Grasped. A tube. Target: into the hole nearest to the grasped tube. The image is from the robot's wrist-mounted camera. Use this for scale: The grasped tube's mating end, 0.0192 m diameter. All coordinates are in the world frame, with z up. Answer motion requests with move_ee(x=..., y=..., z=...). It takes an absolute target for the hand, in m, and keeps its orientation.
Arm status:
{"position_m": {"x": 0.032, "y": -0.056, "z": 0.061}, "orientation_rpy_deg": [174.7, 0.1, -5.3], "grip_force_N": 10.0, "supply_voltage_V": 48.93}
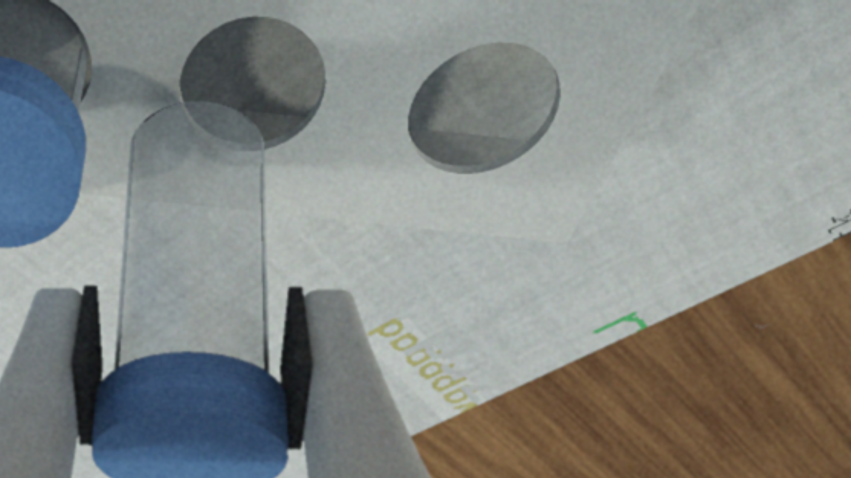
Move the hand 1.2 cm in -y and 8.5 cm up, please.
move_ee(x=0.032, y=-0.068, z=0.146)
